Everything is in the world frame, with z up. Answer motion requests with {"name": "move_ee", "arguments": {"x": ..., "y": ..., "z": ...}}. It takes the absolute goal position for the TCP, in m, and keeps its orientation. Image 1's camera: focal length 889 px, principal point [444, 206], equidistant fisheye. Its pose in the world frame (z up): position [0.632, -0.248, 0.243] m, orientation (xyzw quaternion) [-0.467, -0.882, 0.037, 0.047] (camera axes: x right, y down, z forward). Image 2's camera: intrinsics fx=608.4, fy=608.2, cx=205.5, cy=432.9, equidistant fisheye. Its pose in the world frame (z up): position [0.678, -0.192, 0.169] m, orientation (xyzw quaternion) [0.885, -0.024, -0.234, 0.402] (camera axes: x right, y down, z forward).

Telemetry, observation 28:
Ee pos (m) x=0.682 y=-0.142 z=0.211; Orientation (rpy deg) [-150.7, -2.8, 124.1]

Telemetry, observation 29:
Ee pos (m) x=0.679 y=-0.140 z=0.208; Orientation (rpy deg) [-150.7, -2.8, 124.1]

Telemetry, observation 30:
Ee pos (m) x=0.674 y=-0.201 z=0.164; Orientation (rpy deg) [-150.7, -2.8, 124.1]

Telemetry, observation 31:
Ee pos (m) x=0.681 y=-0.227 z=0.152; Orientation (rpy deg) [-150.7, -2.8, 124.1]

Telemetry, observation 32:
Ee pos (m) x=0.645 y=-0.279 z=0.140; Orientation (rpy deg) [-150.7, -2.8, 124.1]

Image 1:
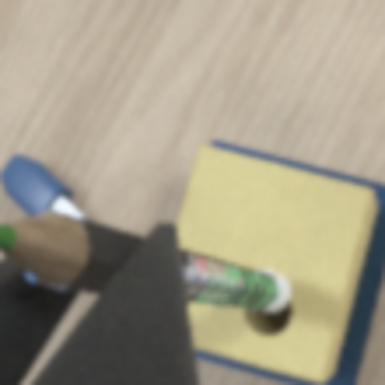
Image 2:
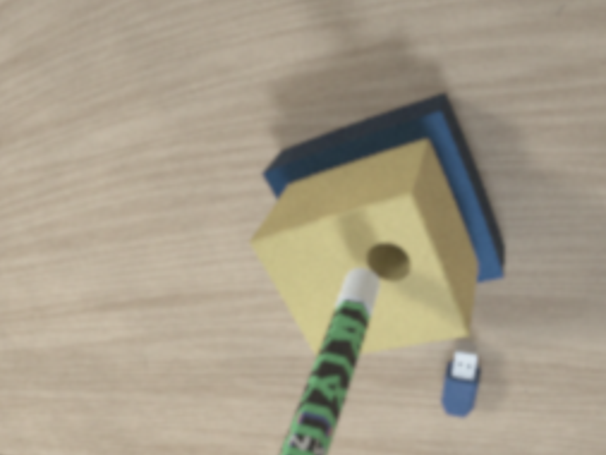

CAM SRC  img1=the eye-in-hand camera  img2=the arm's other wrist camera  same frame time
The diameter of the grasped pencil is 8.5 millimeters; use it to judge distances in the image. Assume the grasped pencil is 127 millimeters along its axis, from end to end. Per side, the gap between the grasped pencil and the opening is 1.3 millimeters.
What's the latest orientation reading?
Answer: [-150.7, -2.8, 124.1]
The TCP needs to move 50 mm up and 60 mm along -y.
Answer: {"name": "move_ee", "arguments": {"x": 0.645, "y": -0.339, "z": 0.190}}
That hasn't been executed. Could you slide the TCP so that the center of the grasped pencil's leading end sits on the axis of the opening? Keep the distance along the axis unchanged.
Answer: {"name": "move_ee", "arguments": {"x": 0.650, "y": -0.278, "z": 0.140}}
